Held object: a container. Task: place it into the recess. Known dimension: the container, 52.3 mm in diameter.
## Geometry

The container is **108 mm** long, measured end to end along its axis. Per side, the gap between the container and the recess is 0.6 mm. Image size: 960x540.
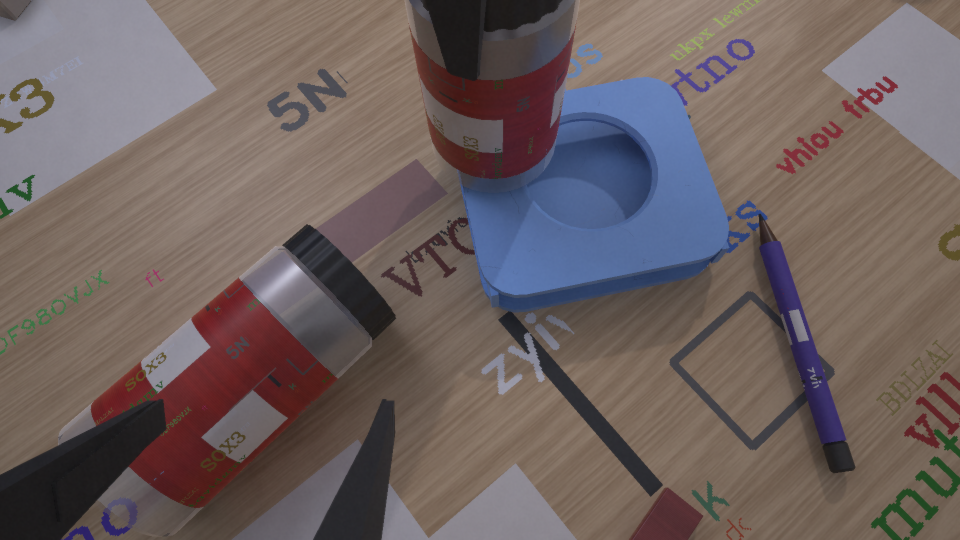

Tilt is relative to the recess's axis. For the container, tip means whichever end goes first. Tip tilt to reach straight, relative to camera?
3° toward the camera.
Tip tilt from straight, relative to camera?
3° away from the camera.
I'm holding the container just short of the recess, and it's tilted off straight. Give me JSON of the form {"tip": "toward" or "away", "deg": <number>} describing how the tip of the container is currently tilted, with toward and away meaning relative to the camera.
{"tip": "away", "deg": 3}
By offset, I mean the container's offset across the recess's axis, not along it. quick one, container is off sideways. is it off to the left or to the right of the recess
to the left
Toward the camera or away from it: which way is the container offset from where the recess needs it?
Away
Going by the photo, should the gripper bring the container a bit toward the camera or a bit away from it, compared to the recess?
A bit toward the camera, 8.9 mm.
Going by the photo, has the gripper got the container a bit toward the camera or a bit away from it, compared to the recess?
A bit away from the camera, 8.9 mm.
